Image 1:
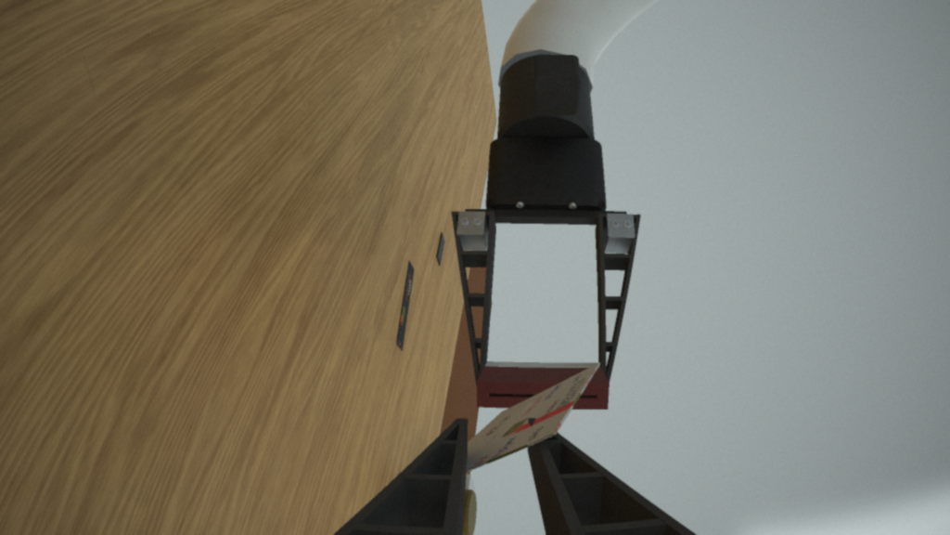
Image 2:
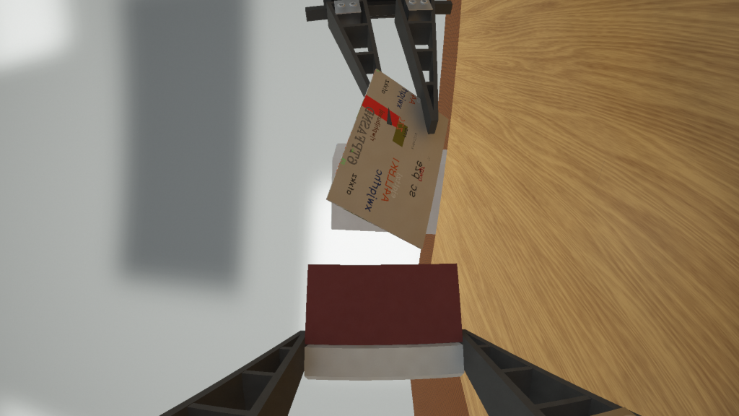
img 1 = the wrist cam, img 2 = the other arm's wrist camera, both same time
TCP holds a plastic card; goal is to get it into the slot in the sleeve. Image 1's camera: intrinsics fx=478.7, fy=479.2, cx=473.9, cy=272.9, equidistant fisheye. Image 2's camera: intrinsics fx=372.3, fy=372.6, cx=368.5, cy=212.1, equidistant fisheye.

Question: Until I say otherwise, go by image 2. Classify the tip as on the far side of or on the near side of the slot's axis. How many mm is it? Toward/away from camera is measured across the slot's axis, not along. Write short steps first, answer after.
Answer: Image 2: tip at (377, 226), slot at (382, 268)
Image 1: tip at (549, 389), slot at (542, 396)
Let g be the gap along the axis, d the offset away from image 2's camera, and s the offset to the right in image 2
s ≈ -2.1 mm
In image 2 it looks 19.3 mm out along the axis: 0.96 g - 0.28 d = 19.3
In image 1 it looks -3.2 mm out along the axis: 0.28 g + 0.96 d - 0.1 s = -3.2
Solving: g = 17.6 mm, d = -8.7 mm
Answer: 8.7 mm to the near side
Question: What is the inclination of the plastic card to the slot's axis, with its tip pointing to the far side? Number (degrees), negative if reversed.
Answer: -2
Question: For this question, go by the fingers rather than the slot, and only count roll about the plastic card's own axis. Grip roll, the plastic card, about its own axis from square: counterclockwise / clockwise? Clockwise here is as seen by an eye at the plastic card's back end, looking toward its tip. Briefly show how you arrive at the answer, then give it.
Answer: Across its tip, its midline runs from (328, 201) to (419, 248)
Square in the fingers, that would run from (323, 213) to (431, 239)
So it's rolled about 32° counterclockwise
Answer: counterclockwise
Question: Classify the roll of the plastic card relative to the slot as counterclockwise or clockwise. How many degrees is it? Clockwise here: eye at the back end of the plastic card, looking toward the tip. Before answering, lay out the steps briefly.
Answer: Across its tip, its midline runs from (328, 201) to (419, 248)
Matched to the slot, that would run from (323, 212) to (431, 239)
So it's rolled about 31° counterclockwise
Answer: 31° counterclockwise
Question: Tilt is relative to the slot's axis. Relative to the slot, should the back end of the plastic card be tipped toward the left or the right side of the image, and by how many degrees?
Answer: Toward the left side, 15 degrees
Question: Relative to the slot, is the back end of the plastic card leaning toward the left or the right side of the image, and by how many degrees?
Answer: Toward the right side, 15 degrees
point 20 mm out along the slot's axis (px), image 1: (543, 408)
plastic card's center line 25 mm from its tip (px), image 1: (534, 405)
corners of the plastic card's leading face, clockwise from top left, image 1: (503, 410), (596, 363), (597, 365), (504, 412)
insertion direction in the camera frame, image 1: [0.13, -0.03, 0.99]
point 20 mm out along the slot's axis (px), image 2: (381, 228)
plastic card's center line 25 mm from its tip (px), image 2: (389, 180)
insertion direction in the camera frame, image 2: [0.01, 0.91, -0.42]
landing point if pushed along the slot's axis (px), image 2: (377, 263)
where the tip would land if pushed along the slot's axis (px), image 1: (548, 379)
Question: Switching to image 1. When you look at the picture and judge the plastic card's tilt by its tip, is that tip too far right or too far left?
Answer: The tip is too far right.
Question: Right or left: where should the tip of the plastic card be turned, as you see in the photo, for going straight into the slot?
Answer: left
